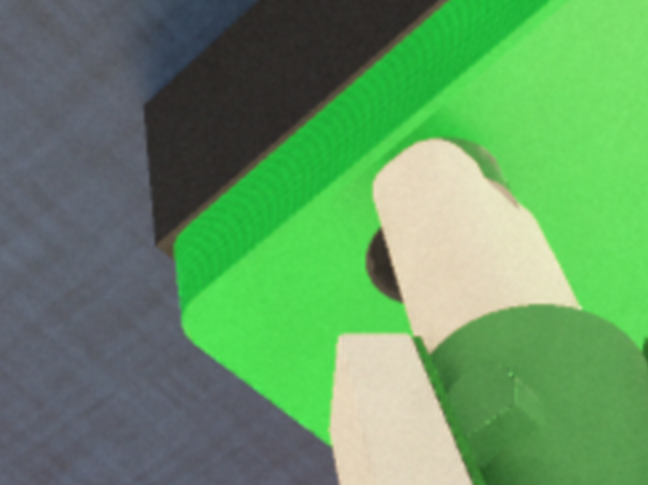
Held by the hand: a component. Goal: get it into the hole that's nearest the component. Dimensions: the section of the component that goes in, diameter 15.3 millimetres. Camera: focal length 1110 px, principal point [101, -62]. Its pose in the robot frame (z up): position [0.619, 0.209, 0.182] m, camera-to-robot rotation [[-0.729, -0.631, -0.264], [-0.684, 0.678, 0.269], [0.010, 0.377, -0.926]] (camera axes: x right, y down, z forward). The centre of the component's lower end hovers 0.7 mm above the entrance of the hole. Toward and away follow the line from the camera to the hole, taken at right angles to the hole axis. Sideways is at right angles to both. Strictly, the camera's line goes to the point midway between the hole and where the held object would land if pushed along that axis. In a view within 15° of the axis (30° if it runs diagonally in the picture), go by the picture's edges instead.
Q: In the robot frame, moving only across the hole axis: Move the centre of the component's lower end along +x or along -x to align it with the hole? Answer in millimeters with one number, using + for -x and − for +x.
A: 8.3
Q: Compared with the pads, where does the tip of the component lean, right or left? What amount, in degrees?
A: right, 4 deg
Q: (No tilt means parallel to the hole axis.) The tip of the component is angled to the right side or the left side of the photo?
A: It is angled to the right side.
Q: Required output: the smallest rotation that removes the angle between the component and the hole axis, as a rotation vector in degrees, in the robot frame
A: [2, -4, 0]
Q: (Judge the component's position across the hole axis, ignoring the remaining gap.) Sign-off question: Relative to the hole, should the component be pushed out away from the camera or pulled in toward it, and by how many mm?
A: Out away from the camera, 11.1 mm
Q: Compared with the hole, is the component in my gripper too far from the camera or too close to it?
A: It's too close to the camera.
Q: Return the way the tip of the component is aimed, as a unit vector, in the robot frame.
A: [-0.06, -0.03, -1.00]
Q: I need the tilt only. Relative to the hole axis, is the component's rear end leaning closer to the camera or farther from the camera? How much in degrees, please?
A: closer, 3 deg
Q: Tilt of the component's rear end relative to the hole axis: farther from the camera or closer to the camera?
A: closer
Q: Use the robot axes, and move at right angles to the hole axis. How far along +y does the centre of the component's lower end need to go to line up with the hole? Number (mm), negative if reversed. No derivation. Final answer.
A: 9.8
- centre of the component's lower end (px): [444, 182]
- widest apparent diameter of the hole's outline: 114 px
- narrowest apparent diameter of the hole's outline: 90 px
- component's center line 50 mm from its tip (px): [563, 479]
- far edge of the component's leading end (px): [462, 223]
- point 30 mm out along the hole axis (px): [499, 420]
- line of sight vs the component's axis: 35 deg
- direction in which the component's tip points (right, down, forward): [0.06, -0.36, 0.93]
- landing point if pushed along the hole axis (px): [442, 180]
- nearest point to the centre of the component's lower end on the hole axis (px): [428, 259]
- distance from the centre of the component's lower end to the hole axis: 12.8 mm
